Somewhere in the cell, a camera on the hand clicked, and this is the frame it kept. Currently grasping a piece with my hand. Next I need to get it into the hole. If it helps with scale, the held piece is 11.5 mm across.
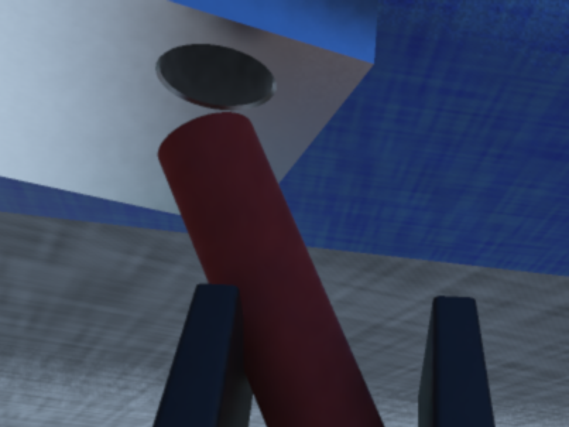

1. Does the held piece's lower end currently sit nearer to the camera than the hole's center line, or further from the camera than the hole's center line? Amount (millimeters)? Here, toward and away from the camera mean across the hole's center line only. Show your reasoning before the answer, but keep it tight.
Tip at (205, 142), hole at (216, 79)
Gap along the axis ≈ 9.6 mm
Pushed straight in, it lands at (215, 69)
Its miss has a component of 9.5 px nearer to the camera
Scale that way ≈ 4.5 px/mm
Offset = 9.5 / 4.5 = 2.1 mm
Answer: Nearer, 2.1 mm
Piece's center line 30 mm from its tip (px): (304, 375)
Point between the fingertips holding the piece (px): (336, 346)
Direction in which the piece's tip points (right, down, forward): [-0.40, -0.89, 0.23]
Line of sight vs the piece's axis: 61 deg
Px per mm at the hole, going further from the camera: 4.4
